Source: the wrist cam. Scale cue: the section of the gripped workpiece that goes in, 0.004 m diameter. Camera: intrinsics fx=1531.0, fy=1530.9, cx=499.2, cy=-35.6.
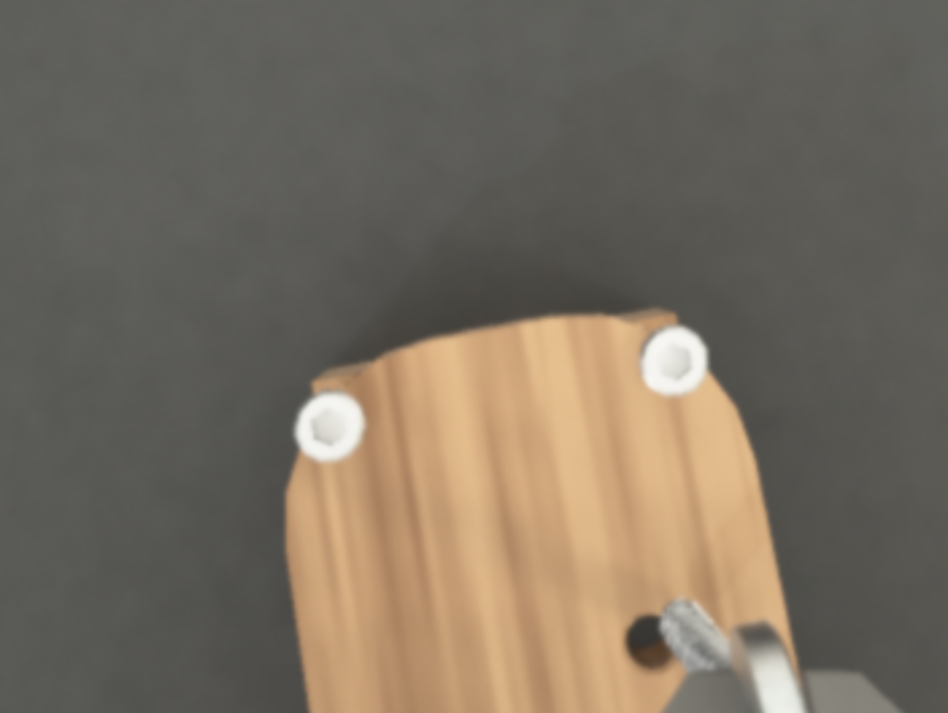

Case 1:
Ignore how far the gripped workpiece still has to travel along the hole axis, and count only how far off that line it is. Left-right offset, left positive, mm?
-2.4 mm

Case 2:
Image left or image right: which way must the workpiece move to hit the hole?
Image left

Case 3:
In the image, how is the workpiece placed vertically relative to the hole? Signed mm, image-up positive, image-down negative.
+2.3 mm
